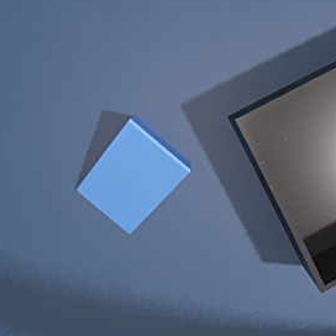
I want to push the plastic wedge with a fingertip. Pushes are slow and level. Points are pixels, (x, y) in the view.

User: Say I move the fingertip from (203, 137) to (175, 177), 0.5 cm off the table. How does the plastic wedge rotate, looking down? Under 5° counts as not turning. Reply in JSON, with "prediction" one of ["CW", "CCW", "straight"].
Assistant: {"prediction": "CW"}
